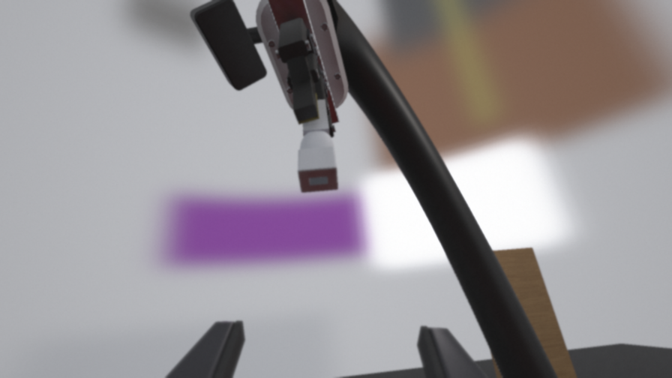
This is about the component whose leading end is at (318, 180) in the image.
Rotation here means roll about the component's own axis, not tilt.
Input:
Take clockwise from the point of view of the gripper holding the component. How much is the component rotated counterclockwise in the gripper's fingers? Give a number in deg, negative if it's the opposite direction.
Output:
+12
